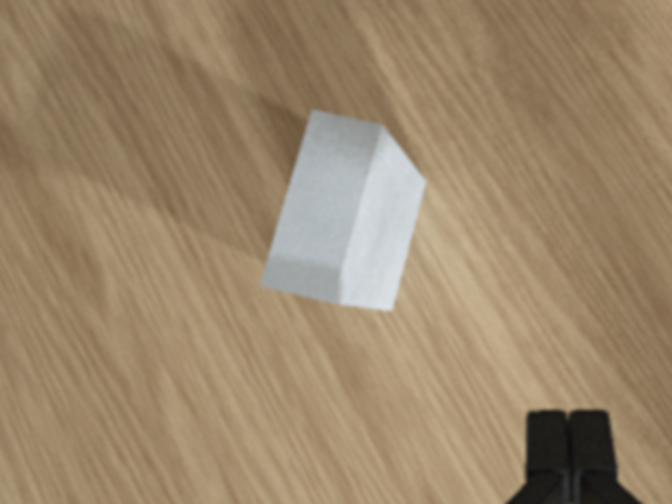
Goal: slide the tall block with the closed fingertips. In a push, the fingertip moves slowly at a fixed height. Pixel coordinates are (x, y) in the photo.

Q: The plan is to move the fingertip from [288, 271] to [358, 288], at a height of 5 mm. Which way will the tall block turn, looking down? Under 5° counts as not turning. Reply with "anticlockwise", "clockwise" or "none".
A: anticlockwise
